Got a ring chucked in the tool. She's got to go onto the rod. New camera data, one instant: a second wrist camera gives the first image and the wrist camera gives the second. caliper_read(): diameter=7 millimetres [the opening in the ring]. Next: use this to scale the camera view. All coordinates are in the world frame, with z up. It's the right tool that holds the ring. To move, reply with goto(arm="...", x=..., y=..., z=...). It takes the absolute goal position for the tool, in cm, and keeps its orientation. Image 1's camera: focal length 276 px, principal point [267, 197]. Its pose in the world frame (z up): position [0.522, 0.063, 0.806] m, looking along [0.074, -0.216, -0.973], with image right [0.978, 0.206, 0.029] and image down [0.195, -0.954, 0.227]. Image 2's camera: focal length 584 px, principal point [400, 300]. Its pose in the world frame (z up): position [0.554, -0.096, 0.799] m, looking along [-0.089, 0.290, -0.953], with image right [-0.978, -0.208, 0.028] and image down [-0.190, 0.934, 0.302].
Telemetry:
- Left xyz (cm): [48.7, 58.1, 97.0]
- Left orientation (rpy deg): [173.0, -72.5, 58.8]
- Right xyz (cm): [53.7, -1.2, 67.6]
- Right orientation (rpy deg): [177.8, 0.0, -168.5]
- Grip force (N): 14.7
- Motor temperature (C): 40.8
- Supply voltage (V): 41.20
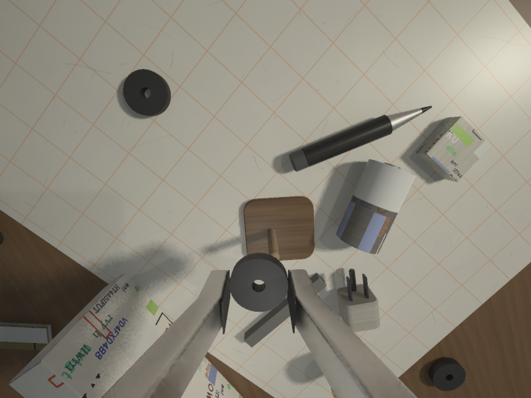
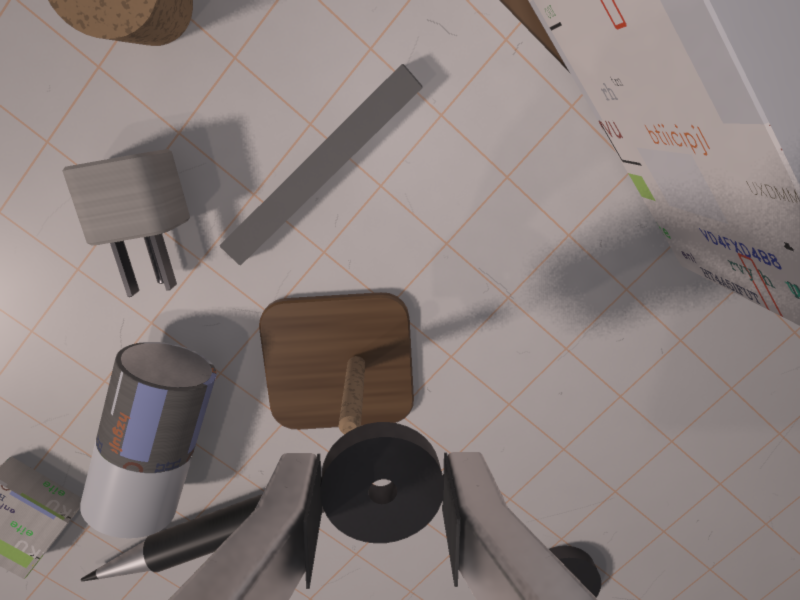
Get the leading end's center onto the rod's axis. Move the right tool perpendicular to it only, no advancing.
goto(arm="right", x=54.6, y=-1.0, z=67.6)
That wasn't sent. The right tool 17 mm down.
goto(arm="right", x=53.7, y=-1.2, z=65.9)
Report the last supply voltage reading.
41.20 V
